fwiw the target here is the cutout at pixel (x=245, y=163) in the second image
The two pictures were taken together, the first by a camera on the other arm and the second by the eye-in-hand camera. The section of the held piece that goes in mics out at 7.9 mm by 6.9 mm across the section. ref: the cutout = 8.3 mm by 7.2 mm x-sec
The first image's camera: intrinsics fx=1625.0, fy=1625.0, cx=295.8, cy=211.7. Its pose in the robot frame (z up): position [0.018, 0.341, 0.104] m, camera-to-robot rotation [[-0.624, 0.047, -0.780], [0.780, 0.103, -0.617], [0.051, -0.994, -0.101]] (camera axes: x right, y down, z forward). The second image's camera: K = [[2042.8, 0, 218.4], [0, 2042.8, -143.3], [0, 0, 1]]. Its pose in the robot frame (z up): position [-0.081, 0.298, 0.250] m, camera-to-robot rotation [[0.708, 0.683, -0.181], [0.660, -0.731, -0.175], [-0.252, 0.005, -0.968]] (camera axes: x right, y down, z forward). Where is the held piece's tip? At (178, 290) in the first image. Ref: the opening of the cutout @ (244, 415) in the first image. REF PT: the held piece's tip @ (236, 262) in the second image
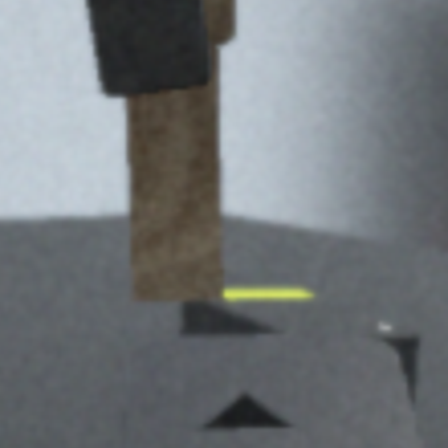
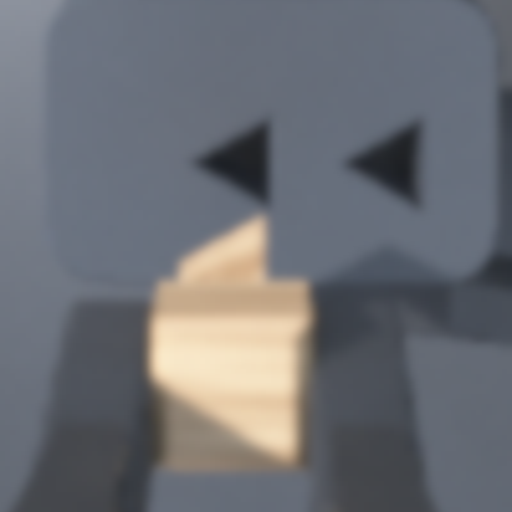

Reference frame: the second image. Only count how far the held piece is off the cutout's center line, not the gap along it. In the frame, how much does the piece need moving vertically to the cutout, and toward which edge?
6 mm, toward the top edge
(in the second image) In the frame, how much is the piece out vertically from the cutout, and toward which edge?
6 mm, toward the bottom edge
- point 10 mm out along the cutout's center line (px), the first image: (244, 313)
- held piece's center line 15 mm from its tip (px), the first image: (173, 128)
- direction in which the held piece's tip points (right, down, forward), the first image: [0.00, 0.94, 0.33]
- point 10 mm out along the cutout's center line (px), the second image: (244, 188)
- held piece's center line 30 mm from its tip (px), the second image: (231, 379)
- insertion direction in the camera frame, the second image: [0.02, -0.06, 1.00]
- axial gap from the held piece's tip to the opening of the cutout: 12 mm
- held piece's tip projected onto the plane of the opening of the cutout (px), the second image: (237, 227)
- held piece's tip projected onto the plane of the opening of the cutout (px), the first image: (180, 413)
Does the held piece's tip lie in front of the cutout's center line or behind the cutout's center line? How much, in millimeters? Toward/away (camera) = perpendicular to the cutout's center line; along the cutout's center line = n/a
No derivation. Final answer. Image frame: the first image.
behind, 1 mm
